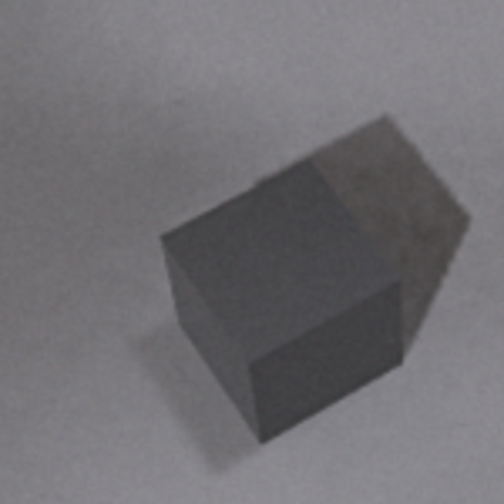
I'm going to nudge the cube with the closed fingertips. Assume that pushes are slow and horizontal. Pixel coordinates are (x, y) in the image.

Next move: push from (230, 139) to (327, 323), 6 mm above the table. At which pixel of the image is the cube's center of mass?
(285, 302)

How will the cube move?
It slides, and turns clockwise by about 45° (seen from above).
